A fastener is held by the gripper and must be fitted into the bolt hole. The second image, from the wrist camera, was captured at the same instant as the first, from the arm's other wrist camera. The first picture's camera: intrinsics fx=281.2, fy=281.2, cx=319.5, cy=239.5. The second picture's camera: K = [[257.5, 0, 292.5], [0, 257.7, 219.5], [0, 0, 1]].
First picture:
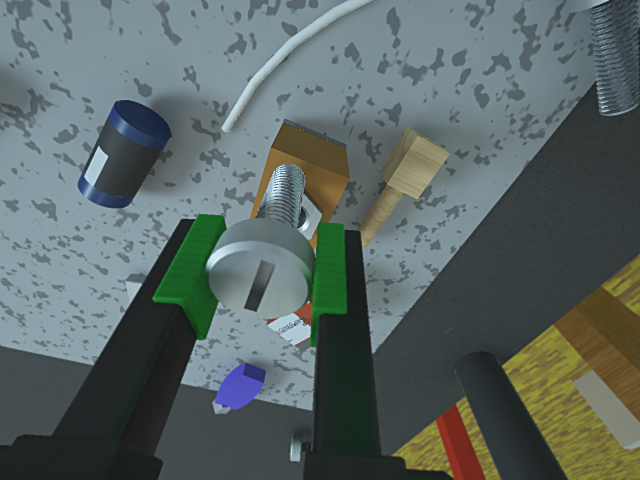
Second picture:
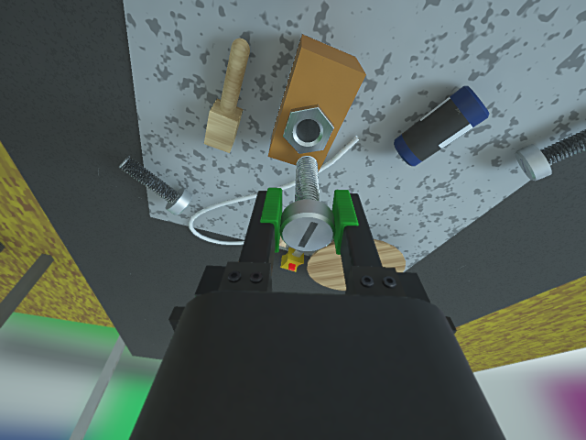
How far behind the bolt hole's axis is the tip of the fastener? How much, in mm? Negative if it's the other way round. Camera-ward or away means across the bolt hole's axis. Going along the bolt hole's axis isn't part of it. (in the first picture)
-23.5

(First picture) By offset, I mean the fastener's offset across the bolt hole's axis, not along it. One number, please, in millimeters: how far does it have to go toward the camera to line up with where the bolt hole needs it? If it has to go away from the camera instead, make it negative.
-23.5 mm

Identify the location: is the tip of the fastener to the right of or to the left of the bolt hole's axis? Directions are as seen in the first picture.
left

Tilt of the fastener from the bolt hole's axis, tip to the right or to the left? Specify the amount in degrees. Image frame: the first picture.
0°
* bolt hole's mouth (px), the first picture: [290, 218]
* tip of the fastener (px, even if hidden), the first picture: [289, 178]
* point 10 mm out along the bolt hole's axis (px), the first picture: [288, 229]
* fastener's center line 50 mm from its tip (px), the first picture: [271, 242]
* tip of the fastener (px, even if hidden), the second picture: [306, 164]
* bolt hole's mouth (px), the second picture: [308, 132]
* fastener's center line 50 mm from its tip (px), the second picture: [307, 209]
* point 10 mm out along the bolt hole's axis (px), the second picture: [308, 139]
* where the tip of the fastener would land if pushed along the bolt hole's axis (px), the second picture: [306, 163]
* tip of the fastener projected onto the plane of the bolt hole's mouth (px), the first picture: [289, 176]

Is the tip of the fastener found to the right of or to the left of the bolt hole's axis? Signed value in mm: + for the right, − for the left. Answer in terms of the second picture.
-1.1

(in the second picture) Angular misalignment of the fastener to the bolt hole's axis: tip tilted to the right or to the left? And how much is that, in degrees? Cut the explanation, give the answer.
0°
